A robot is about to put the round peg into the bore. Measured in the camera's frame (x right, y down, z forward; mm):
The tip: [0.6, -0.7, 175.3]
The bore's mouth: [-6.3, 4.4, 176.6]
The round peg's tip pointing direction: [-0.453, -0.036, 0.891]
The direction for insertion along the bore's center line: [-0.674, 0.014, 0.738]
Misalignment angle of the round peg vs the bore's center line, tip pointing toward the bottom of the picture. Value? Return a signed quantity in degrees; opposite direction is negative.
-3
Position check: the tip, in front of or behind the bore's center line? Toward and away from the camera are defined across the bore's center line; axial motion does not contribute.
Behind
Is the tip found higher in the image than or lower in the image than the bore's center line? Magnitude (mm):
Higher, 5 mm
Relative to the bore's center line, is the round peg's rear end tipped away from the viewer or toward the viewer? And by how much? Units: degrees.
Toward, 15°
